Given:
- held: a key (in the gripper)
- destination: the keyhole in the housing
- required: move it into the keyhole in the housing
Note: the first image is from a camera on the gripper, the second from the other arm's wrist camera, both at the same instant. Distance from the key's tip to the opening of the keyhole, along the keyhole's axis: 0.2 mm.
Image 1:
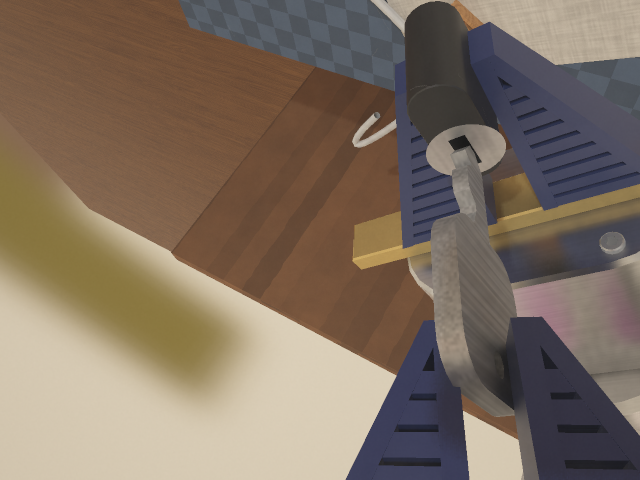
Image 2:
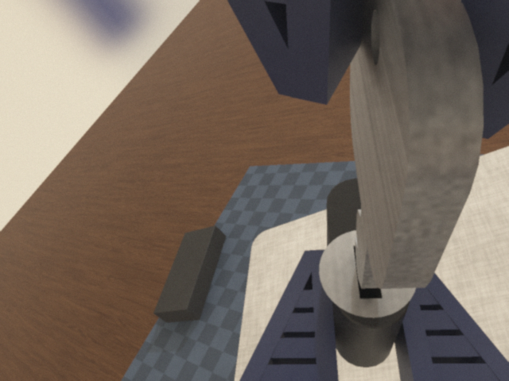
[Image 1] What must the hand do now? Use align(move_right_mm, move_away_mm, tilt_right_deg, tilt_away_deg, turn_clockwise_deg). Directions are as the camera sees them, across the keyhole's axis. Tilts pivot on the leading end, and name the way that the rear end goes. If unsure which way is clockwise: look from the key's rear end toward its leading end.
align(0.1, 0.1, 0, 0, 0)
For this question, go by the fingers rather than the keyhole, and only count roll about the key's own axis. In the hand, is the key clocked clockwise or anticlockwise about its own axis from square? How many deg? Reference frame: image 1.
23 degrees anticlockwise
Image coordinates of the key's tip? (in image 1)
(464, 152)
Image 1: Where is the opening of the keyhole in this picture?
(465, 151)
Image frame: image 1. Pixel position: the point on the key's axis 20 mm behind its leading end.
(474, 244)
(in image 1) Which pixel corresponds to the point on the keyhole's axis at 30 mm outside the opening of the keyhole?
(480, 298)
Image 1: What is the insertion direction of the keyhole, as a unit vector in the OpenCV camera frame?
[0.06, -0.85, 0.53]
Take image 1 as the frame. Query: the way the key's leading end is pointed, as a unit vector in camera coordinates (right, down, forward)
[0.06, -0.85, 0.53]
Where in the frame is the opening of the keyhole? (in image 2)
(367, 271)
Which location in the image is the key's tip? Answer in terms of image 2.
(366, 269)
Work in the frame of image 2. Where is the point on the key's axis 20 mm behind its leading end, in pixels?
(377, 193)
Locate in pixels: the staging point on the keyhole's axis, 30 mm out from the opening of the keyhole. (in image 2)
(388, 134)
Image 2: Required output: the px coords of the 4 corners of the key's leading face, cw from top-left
(356, 262), (374, 262), (377, 277), (357, 278)
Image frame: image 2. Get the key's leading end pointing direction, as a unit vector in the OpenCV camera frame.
[0.14, 0.58, 0.80]
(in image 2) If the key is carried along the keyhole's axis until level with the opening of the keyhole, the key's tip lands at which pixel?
(366, 270)
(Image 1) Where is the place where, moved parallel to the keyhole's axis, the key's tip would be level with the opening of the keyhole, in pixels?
(464, 151)
